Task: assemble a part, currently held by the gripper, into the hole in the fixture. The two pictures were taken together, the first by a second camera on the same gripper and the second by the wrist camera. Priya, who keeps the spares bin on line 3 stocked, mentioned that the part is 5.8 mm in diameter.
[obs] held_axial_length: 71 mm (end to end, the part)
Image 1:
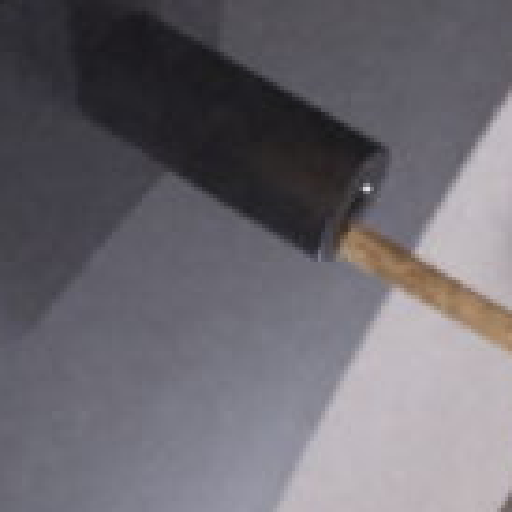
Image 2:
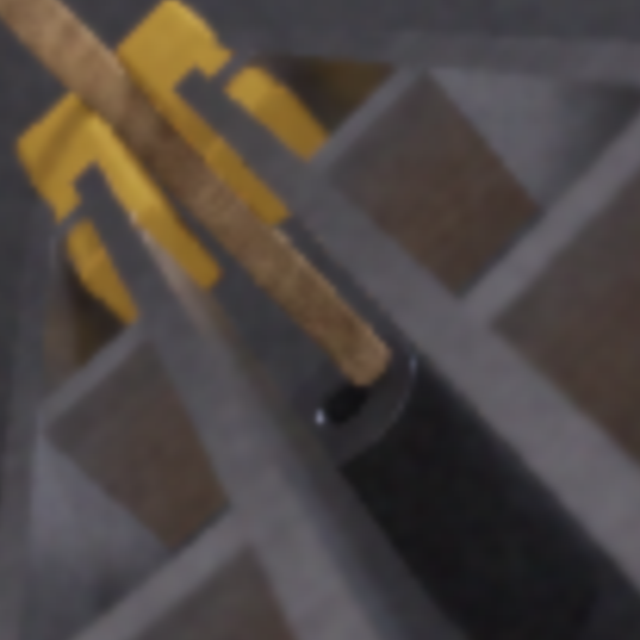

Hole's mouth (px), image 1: (356, 206)
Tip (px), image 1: (343, 235)
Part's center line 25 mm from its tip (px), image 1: (479, 314)
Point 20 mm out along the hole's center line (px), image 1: (466, 270)
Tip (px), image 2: (374, 369)
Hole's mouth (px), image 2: (343, 400)
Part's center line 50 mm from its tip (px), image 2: (111, 93)
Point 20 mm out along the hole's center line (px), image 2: (246, 300)
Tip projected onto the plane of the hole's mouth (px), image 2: (375, 370)
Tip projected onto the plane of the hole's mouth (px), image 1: (343, 235)
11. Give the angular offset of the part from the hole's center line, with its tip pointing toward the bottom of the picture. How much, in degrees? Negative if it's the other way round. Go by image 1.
0
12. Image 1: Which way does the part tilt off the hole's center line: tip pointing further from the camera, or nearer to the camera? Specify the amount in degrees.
0 degrees
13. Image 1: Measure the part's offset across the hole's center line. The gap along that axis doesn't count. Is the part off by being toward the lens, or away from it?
Away from the lens, 2 mm.
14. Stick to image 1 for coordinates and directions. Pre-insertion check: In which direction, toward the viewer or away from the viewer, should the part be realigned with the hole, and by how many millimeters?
Toward the viewer, 2 mm
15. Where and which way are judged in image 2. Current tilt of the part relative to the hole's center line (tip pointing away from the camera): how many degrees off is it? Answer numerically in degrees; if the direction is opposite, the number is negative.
0
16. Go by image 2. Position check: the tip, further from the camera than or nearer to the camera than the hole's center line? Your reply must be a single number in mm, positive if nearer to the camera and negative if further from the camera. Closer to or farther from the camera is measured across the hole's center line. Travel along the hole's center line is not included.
0
